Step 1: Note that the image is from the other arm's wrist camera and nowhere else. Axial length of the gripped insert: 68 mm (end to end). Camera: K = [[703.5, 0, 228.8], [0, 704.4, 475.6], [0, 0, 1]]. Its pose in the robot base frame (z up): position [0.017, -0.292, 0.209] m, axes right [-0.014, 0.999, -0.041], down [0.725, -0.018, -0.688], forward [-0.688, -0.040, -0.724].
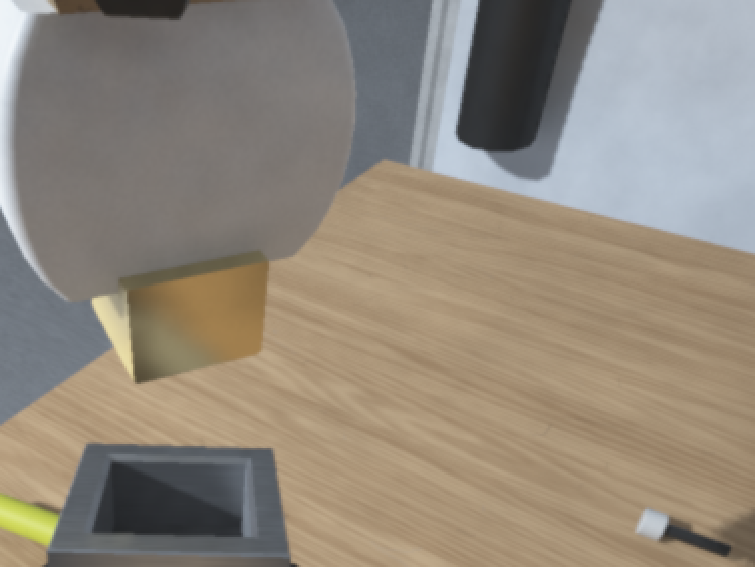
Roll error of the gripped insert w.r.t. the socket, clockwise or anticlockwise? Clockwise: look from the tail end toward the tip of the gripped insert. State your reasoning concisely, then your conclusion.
Across its tip, its midline runs from (115, 346) to (231, 319)
Matched to the socket, that would run from (113, 331) to (236, 334)
So it's rolled about 23° anticlockwise
So: Anticlockwise

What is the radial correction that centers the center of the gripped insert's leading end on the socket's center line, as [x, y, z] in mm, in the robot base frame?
[13.6, 1.5, 4.3]

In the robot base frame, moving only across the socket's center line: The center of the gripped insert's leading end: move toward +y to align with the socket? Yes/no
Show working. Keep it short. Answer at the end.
Move to the right ≈ 0.2 mm, along [-0.06, 0.99, -0.10]
Move away from the viewer ≈ -14.3 mm, along [-0.95, -0.09, -0.30]
y: 0.2 × 0.99 + -14.3 × -0.09 = 1.5 mm
So: Yes

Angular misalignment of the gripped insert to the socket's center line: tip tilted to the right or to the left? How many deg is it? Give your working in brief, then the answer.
Tip at (175, 332)
30 mm back along its center line: (170, 167)
If it were straight, that would be at (175, 151)
The difference has a component of 4.7 px to the left
At about 6.44 px/mm, that's 4.7 / 6.44 = 0.7 mm
Its tail end leans asin(0.7 / 30) = 1° that way, so its tip points to the right
So: 1° right

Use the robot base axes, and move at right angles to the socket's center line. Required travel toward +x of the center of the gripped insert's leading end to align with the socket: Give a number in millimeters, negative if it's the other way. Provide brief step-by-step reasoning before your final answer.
Move to the right ≈ 0.2 mm, along [-0.06, 0.99, -0.10]
Move away from the viewer ≈ -14.3 mm, along [-0.95, -0.09, -0.30]
x: 0.2 × -0.06 + -14.3 × -0.95 = 13.6 mm
So: 13.6

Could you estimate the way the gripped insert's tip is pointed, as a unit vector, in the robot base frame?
[-0.02, -0.08, -1.00]

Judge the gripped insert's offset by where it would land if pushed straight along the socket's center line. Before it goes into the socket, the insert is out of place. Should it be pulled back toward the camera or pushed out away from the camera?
Pulled back

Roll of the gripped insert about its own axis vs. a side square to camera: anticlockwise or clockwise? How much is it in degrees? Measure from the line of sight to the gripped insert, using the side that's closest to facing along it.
20° anticlockwise

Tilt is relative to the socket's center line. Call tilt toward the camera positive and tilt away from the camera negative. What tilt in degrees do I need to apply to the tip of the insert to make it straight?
+19°

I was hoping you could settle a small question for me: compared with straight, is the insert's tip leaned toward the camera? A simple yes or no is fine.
No

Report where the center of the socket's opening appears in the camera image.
(175, 491)

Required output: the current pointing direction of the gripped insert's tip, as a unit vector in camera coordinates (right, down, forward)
[-0.04, 0.68, 0.74]

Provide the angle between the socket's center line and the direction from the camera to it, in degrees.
60

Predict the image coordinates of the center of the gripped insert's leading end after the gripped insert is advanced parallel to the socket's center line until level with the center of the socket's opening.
(174, 455)

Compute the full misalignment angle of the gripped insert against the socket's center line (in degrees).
19
